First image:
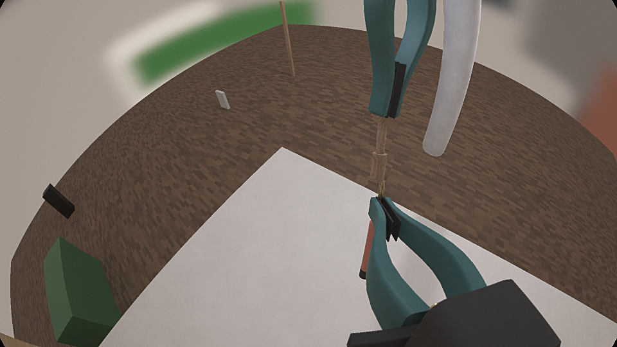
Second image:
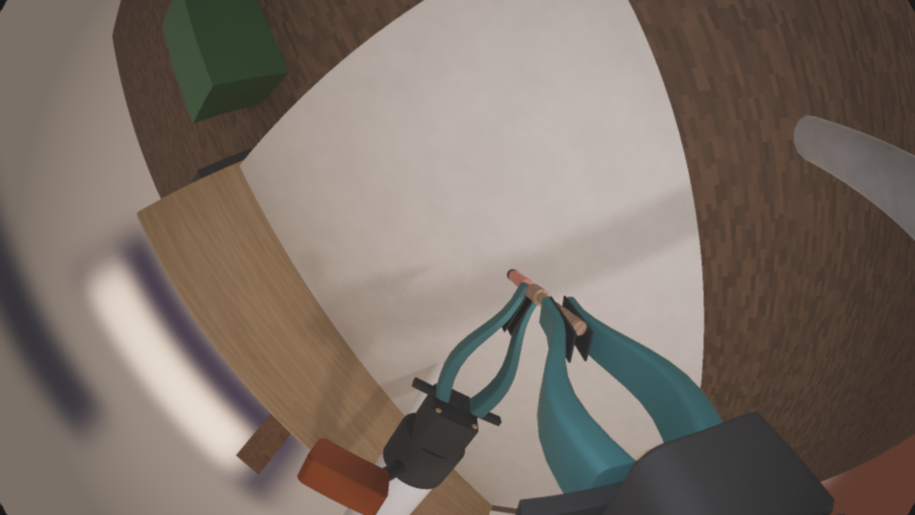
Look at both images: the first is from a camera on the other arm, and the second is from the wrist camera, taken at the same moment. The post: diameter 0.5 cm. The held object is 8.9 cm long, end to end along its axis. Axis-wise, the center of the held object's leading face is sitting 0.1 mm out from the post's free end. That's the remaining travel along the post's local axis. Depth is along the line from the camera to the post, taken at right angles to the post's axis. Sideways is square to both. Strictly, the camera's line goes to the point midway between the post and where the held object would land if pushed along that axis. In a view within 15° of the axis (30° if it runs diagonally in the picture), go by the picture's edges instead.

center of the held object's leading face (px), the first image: [376, 180]
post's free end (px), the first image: [382, 181]
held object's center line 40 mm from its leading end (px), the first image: [381, 131]
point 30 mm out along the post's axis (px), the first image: [387, 144]
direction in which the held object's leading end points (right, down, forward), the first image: [-0.03, 0.95, 0.30]
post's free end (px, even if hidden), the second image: [538, 295]
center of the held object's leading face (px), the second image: [533, 291]
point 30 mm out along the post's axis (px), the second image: [551, 304]
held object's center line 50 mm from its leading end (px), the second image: [554, 308]
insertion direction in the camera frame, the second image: [-0.02, -0.10, 1.00]
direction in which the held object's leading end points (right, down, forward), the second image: [-0.02, -0.10, 1.00]
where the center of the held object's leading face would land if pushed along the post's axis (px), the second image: [533, 291]
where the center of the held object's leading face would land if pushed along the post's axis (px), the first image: [376, 180]

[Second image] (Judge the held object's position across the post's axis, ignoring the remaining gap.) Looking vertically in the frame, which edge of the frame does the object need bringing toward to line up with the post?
The bottom edge

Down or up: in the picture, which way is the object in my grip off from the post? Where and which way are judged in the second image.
up

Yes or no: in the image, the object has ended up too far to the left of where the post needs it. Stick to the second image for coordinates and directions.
Yes

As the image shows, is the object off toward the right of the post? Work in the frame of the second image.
No
